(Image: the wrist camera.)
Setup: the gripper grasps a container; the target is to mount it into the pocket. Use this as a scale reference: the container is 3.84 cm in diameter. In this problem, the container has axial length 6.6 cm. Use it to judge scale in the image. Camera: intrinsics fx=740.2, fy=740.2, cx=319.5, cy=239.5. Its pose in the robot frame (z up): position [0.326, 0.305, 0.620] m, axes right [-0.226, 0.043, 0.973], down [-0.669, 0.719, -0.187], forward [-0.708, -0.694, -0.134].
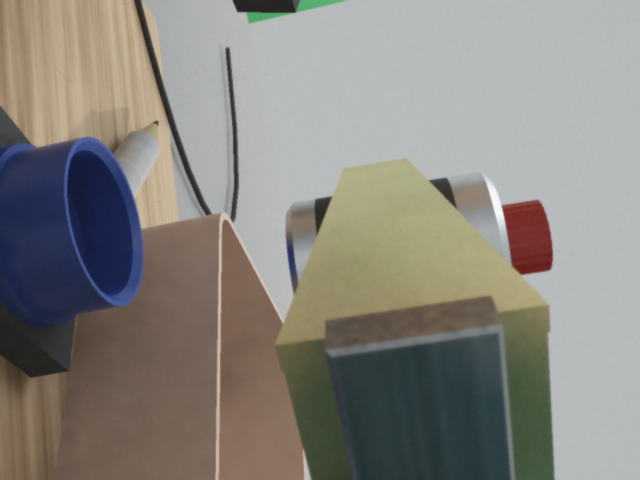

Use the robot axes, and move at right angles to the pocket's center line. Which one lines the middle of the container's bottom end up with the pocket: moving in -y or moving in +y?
-y

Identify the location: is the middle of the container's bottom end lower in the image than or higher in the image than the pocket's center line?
Lower

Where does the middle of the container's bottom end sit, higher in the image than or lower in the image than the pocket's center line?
Lower

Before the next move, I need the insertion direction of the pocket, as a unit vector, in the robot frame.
[0.00, 0.00, -1.00]

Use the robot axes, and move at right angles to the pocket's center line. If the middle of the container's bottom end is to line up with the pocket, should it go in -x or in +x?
+x

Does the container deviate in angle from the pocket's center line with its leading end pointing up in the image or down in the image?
Up

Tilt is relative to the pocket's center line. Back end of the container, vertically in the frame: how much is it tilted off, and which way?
2°, down

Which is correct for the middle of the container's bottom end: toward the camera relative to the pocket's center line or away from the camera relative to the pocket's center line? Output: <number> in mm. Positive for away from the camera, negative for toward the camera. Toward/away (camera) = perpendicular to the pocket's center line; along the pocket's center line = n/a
6

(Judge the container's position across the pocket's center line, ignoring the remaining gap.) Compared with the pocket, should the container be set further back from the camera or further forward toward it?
Further forward

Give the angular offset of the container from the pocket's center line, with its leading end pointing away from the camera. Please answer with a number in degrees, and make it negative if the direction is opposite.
-3

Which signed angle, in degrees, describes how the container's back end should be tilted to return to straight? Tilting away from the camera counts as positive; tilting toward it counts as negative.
-3°

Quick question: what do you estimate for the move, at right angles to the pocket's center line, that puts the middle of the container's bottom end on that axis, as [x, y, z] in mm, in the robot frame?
[21.1, -12.6, 0.0]

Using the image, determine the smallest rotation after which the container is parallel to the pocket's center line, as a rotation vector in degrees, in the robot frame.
[-1, 3, 0]

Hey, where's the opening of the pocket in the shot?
(108, 221)

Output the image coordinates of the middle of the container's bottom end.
(298, 273)

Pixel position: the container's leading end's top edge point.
(287, 211)

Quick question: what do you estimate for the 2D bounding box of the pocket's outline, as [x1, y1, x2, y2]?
[71, 148, 139, 293]

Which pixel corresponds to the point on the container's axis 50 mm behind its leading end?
(482, 244)

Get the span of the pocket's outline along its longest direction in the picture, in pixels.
149 px

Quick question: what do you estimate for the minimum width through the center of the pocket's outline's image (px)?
60 px

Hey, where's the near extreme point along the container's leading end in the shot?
(290, 279)

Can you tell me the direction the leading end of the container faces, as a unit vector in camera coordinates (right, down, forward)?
[-0.98, 0.16, 0.08]

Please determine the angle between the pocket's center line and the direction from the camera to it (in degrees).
67°

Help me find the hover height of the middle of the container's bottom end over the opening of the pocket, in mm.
48 mm

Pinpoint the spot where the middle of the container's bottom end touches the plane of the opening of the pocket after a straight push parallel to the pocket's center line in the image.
(133, 304)

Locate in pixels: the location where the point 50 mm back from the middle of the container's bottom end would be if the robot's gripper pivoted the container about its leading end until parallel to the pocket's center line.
(482, 239)

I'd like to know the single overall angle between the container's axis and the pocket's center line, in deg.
3°
